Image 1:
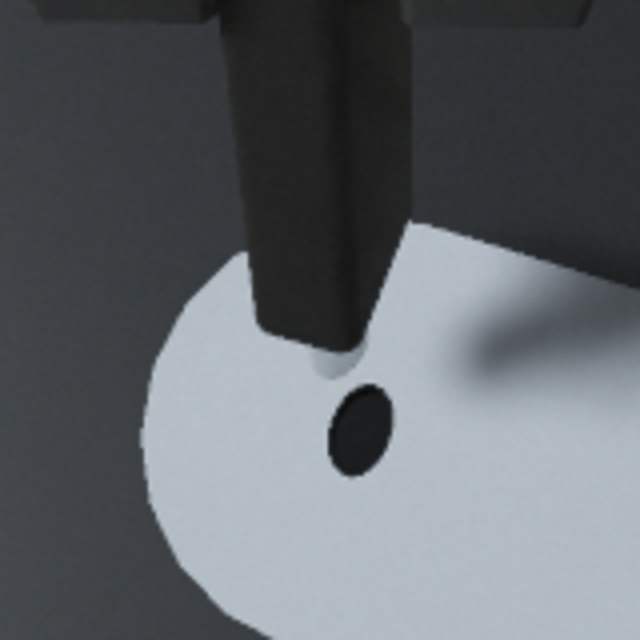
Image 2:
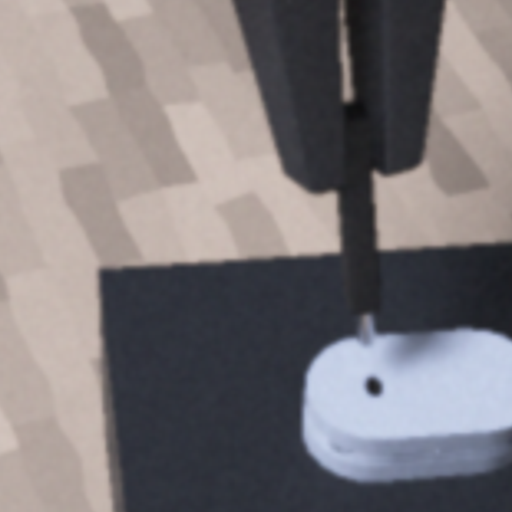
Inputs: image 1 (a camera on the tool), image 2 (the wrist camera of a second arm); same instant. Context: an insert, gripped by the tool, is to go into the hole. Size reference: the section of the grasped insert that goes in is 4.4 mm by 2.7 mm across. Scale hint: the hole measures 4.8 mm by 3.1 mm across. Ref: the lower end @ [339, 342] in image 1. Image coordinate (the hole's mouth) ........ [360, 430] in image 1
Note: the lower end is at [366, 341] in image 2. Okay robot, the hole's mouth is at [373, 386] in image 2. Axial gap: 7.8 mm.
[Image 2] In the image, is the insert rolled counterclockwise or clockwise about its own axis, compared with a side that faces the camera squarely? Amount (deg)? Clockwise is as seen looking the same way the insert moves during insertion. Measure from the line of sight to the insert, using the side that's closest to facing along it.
Unclear from this view: somewhere between 1.0 deg counterclockwise and 40.0 deg counterclockwise. I'd look again from closer, or from another side.
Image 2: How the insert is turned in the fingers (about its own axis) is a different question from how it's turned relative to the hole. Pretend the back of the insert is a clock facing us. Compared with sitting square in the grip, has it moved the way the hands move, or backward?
It has moved the way the hands move, 15.9°.
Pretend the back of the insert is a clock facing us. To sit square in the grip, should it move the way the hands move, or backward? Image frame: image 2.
It should move backward, 15.9°.
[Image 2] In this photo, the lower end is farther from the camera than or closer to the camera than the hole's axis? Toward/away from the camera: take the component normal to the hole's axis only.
Farther
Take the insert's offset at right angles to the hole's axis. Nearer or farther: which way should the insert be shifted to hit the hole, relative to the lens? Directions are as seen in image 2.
Nearer
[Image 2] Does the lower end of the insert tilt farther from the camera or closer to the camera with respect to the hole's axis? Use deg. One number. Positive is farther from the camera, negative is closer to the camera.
-19.3
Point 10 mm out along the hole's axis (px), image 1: [348, 404]
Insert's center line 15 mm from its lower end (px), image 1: [328, 153]
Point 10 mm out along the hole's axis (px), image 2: [379, 344]
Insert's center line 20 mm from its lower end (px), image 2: [357, 225]
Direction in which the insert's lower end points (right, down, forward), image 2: [0.10, 0.83, 0.54]
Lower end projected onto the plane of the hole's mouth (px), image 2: [361, 373]
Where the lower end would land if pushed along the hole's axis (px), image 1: [349, 366]
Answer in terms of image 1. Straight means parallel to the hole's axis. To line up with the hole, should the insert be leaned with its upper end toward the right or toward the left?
Its upper end should be leaned toward the left.
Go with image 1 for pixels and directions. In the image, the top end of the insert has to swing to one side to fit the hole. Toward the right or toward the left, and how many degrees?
Toward the left, 1.8°
